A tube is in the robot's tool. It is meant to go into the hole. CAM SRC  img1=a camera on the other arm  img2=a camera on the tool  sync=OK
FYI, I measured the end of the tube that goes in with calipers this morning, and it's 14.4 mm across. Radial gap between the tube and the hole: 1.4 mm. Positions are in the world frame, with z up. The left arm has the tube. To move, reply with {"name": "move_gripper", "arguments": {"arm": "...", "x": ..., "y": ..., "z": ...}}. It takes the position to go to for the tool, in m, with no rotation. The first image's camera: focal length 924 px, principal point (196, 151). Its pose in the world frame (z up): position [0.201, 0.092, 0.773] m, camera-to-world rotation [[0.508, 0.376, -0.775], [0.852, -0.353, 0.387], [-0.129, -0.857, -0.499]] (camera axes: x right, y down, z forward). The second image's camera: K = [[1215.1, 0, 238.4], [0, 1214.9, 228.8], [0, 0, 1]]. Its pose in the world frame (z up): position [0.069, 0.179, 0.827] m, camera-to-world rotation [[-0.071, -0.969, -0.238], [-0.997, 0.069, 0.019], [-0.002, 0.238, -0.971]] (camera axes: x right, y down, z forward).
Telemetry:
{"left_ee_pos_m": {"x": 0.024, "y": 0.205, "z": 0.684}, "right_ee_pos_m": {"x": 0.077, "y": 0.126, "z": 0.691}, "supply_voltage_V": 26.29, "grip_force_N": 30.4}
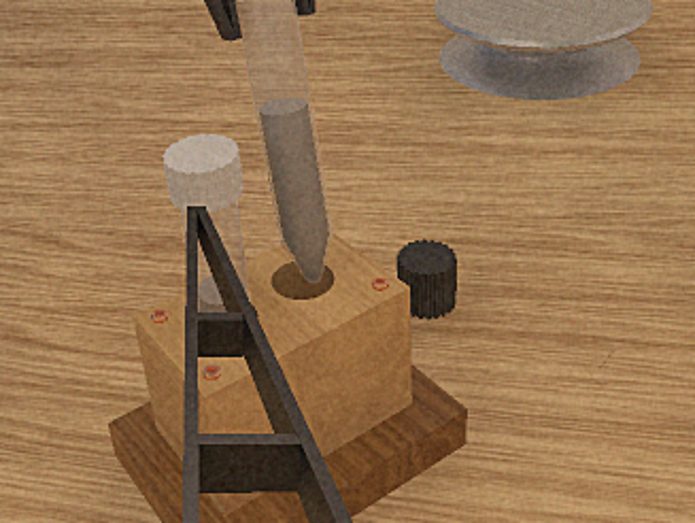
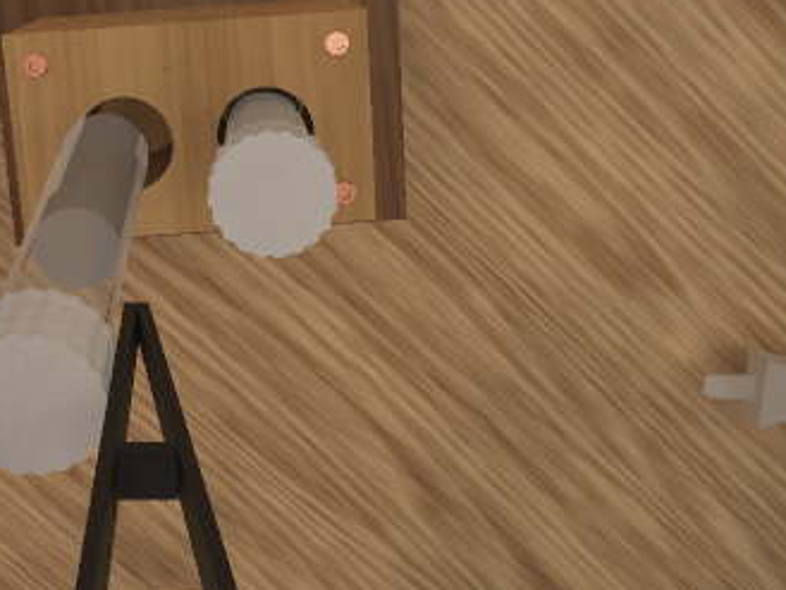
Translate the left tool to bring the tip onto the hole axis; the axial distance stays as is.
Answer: {"name": "move_gripper", "arguments": {"arm": "left", "x": 0.021, "y": 0.203, "z": 0.684}}
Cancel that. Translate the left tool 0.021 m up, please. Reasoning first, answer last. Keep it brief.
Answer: Now at {"x": 0.024, "y": 0.205, "z": 0.684}
Move by {"x": 0.000, "y": 0.000, "z": 0.021}
x: 0.024 + 0.000 = 0.024
y: 0.205 + 0.000 = 0.205
z: 0.684 + 0.021 = 0.705
=> {"name": "move_gripper", "arguments": {"arm": "left", "x": 0.024, "y": 0.205, "z": 0.705}}
